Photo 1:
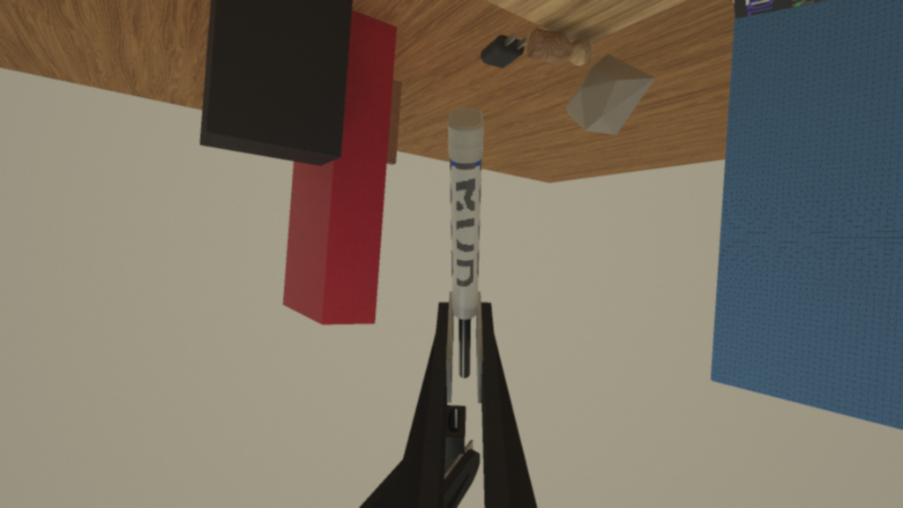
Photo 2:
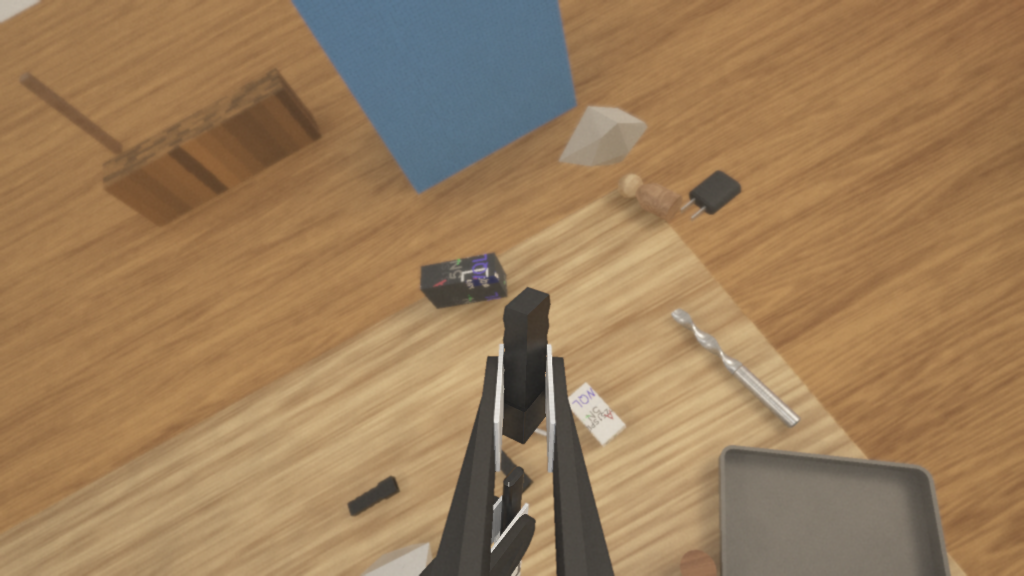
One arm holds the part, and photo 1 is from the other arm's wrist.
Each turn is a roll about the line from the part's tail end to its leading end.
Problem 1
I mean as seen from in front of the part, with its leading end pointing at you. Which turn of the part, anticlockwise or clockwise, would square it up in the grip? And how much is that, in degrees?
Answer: 30 degrees clockwise
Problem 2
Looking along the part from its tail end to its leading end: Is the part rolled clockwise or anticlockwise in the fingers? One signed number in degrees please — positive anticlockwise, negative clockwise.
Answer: -30
